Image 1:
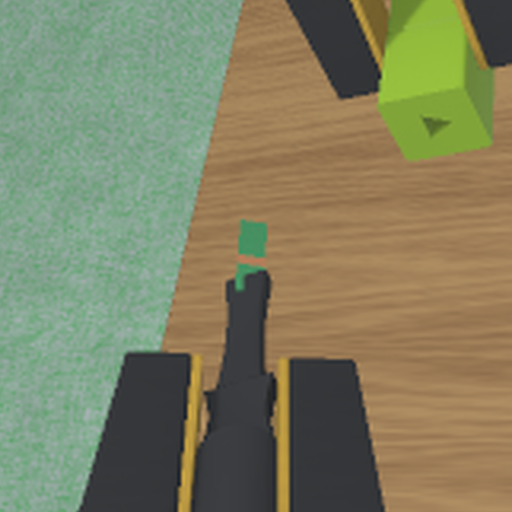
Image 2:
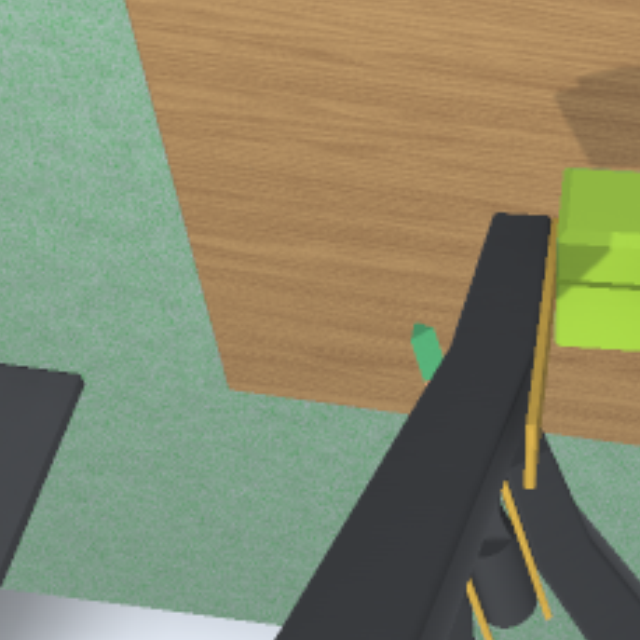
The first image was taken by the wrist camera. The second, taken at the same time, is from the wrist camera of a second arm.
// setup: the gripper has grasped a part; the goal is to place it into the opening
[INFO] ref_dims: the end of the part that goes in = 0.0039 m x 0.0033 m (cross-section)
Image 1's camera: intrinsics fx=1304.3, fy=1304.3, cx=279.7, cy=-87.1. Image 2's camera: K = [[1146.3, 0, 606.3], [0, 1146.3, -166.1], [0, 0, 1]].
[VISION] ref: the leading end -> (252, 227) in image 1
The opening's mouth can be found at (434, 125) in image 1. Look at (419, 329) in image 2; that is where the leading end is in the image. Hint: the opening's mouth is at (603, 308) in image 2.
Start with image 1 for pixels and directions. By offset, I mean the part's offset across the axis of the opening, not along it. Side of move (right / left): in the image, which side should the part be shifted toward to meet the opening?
Right
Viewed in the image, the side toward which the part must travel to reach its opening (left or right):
Right
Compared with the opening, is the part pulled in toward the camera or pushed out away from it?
Pushed out
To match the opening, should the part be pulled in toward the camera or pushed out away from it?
Pulled in
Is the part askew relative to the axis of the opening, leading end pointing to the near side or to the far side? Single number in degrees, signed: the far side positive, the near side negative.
18.5
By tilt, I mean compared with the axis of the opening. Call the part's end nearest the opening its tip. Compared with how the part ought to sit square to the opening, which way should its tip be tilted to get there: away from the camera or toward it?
Toward it
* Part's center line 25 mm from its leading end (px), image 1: (245, 343)
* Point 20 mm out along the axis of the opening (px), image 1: (425, 240)
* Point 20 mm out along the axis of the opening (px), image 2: (598, 386)
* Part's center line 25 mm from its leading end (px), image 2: (459, 451)
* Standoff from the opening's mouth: 11.2 mm
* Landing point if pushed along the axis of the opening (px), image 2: (415, 284)
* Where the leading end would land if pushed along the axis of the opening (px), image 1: (265, 167)
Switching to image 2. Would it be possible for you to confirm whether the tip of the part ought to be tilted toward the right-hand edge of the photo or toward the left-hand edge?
It ought to be tilted toward the right-hand edge.
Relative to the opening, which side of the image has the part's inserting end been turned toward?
Left
